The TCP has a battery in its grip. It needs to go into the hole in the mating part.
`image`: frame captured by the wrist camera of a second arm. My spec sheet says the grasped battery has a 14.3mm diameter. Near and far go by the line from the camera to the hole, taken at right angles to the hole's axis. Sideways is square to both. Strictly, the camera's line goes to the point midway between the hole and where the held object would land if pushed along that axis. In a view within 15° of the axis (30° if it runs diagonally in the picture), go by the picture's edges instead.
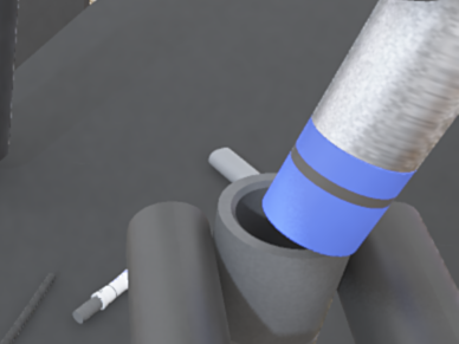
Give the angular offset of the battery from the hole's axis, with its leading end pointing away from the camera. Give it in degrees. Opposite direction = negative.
-10
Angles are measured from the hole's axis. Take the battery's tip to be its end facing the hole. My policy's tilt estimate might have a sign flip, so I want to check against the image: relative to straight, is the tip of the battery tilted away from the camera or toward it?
The tip is tilted toward the camera.
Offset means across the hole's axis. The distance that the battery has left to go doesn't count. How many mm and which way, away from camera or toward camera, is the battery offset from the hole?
6 mm toward the camera.
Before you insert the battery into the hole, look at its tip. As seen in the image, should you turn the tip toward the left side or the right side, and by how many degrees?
The right side, 14 degrees
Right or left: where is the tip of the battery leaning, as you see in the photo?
left
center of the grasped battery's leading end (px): (308, 224)
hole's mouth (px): (287, 212)
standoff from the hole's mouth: 4 mm
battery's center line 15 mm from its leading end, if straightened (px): (338, 130)
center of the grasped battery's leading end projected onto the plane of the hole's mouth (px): (302, 243)
